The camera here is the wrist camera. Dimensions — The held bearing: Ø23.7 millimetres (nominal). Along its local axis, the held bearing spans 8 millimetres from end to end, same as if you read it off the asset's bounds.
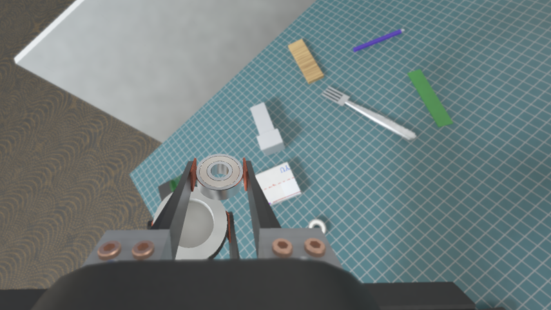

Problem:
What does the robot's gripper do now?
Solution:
Tilt the held bearing's back end 4 degrees right and 19 degrees down in the image, pivoting on its leading end. Shift the held bearing 14 mm left and 19 mm down in the image. Then slide it straight in.
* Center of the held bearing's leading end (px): (219, 180)
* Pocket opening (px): (190, 222)
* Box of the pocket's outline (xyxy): [166, 198, 214, 247]
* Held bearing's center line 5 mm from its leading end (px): (219, 174)
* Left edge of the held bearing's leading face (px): (196, 180)
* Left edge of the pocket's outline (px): (166, 221)
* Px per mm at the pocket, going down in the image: 2.0
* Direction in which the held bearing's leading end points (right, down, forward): [-0.02, 0.75, 0.66]
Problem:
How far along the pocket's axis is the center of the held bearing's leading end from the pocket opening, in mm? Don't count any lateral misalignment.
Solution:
Unclear from nearly end-on: roughly 3 to 18 mm. A side view would help.
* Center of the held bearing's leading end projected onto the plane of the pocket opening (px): (218, 187)
